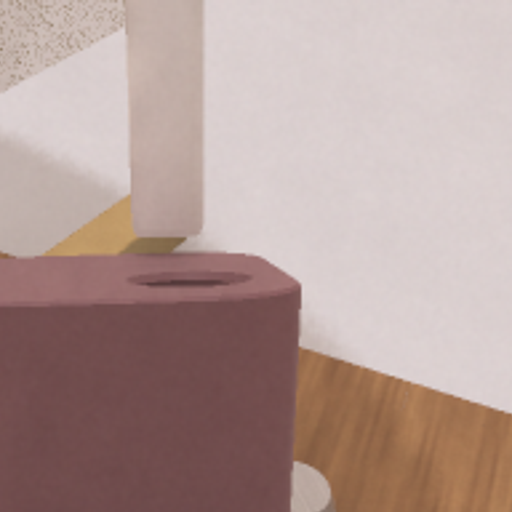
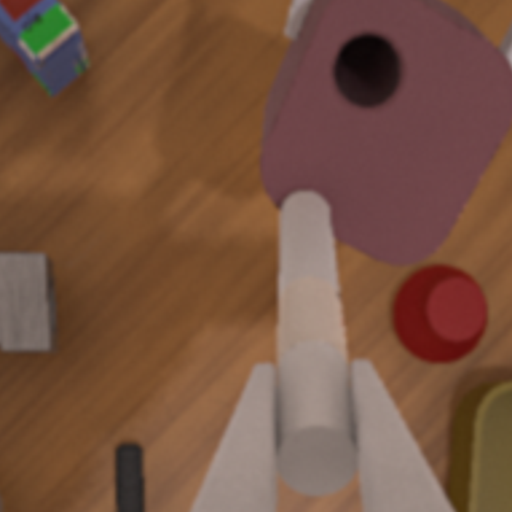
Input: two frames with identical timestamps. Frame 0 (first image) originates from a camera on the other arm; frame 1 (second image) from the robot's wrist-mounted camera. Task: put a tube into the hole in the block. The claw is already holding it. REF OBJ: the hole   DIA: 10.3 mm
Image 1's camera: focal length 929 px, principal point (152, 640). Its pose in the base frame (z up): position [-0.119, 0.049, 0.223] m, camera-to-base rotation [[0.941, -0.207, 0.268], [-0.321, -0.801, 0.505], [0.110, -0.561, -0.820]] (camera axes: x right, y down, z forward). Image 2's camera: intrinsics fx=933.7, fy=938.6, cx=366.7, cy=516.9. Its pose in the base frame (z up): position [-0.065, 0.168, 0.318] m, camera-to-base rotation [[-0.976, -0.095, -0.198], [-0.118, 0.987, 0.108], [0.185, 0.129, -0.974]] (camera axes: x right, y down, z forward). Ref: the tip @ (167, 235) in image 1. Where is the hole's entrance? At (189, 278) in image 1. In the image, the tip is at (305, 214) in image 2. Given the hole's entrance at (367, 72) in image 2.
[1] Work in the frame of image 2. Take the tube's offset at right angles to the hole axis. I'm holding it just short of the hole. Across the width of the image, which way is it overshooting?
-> To the left.
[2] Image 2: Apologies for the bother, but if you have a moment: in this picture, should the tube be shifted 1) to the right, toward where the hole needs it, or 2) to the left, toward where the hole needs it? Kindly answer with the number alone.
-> 1
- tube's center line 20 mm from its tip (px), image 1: (164, 22)
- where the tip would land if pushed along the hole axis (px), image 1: (168, 254)
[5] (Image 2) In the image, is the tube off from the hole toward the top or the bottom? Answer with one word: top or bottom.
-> bottom
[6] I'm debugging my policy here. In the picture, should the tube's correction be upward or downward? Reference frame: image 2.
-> Upward
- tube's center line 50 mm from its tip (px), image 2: (312, 350)
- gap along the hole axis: 2.0 mm
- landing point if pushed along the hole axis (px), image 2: (305, 210)
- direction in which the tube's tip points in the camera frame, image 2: [-0.07, -0.58, 0.81]
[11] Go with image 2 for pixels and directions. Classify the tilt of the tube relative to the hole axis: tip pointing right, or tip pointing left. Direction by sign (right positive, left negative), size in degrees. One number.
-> 0
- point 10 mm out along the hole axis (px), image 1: (188, 155)
